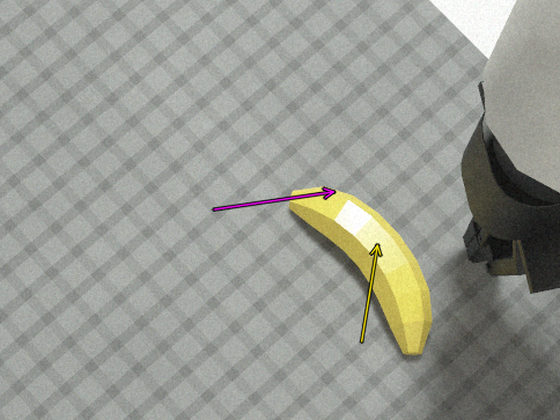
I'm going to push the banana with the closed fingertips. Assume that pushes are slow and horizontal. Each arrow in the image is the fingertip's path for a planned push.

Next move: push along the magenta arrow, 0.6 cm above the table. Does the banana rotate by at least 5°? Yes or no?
Yes
